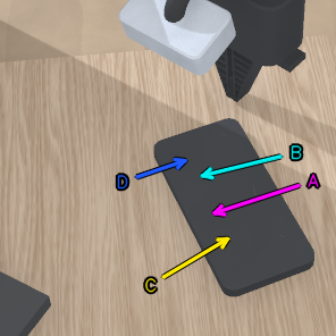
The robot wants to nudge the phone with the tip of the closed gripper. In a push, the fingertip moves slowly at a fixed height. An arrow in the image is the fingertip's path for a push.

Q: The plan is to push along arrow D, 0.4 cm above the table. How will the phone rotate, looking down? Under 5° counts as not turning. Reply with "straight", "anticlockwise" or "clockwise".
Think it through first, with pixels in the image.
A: The push goes from (137, 176) to (184, 160).
In the image, it goes mostly right.
The center of mass is at (231, 202).
The push's line passes above the center of mass.
Pushing right, above the center of mass, turns it clockwise.
Answer: clockwise
